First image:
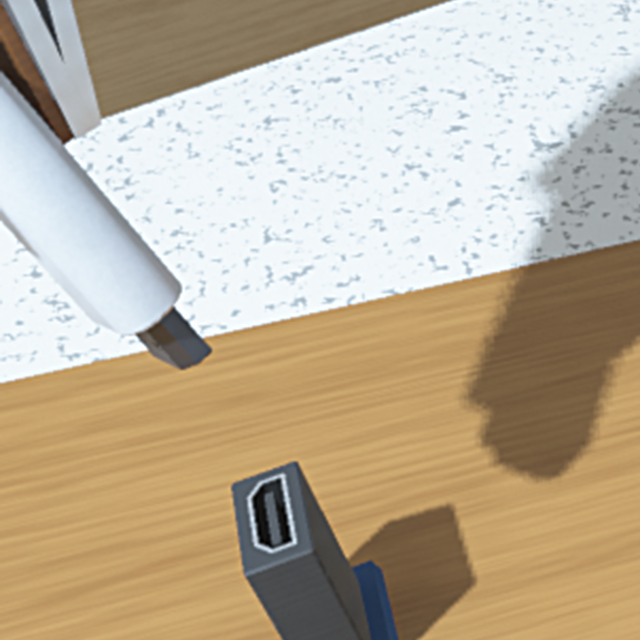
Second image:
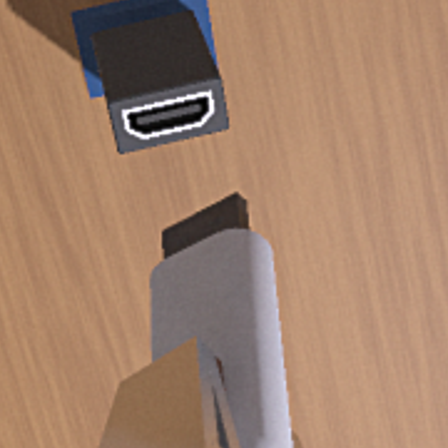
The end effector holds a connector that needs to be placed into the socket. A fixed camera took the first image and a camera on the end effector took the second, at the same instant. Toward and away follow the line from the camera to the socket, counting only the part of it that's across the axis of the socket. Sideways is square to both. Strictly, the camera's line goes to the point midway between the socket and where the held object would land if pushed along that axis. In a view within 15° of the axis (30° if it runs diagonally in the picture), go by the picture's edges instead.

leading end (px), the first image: (180, 353)
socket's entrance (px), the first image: (270, 514)
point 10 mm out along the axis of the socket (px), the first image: (246, 470)
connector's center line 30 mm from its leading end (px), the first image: (29, 182)
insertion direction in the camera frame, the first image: [0.18, 0.72, 0.67]
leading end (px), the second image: (207, 217)
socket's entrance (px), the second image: (169, 116)
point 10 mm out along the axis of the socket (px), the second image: (178, 143)
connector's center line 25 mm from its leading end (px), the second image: (215, 349)
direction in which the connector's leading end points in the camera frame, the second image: [0.01, -0.76, 0.65]
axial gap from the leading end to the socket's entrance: 34.3 mm
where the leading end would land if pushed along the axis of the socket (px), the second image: (173, 115)
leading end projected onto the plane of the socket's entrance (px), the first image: (271, 518)
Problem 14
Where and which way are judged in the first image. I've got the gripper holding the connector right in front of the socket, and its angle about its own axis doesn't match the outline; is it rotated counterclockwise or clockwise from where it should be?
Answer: It's rotated 28° counterclockwise from where it should be.
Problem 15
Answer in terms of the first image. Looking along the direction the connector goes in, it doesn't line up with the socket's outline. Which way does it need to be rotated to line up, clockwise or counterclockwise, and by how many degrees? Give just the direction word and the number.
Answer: clockwise 28
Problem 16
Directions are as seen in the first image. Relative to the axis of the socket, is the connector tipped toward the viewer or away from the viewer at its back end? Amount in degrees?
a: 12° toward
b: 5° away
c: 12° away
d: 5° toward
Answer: c
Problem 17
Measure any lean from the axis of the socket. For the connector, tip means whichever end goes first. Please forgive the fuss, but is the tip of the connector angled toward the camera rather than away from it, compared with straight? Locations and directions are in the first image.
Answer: Yes
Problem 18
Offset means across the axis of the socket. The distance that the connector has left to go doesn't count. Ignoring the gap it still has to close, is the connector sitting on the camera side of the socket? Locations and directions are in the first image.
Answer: Yes
